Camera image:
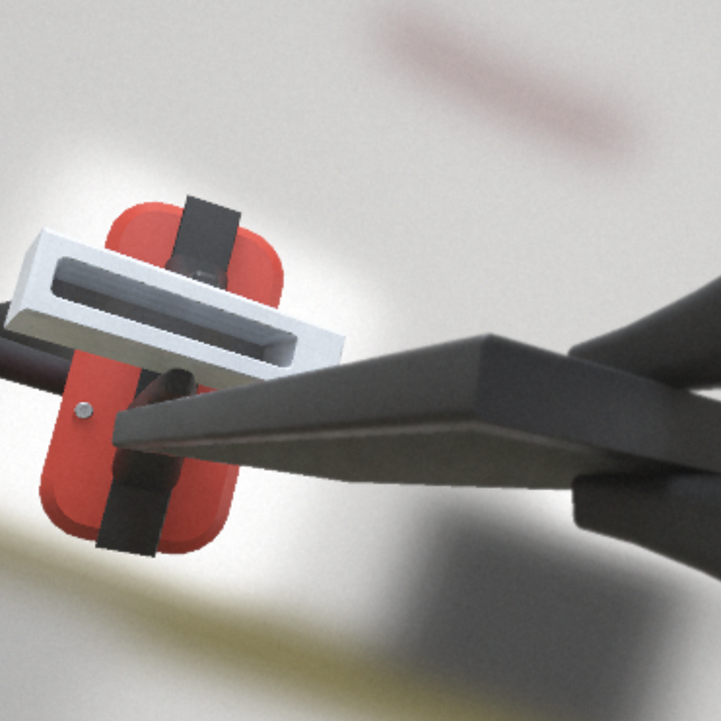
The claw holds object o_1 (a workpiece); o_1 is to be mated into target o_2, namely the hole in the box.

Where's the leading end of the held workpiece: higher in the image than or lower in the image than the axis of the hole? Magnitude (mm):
lower, 30.5 mm
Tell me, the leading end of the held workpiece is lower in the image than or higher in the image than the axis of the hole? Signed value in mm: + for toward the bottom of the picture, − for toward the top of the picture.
30.5
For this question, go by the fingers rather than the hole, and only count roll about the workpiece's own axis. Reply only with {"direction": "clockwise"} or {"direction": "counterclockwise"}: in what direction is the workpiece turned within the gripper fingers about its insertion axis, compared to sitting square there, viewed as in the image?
{"direction": "clockwise"}
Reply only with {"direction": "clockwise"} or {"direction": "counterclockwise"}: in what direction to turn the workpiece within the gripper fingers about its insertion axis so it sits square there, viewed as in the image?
{"direction": "counterclockwise"}
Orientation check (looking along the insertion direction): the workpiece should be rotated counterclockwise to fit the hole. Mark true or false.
False
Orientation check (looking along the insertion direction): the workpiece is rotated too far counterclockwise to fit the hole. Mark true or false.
True
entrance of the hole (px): (184, 317)
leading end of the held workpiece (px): (243, 449)
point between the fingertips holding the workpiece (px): (584, 437)
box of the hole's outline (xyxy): [48, 255, 298, 370]
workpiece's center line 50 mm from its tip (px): (350, 445)
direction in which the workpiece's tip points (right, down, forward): [-0.59, 0.02, 0.81]
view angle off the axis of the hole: 18°
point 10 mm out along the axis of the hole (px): (197, 310)
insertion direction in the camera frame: [-0.58, 0.02, 0.81]
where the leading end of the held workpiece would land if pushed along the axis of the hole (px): (219, 450)
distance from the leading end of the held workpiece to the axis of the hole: 30.5 mm
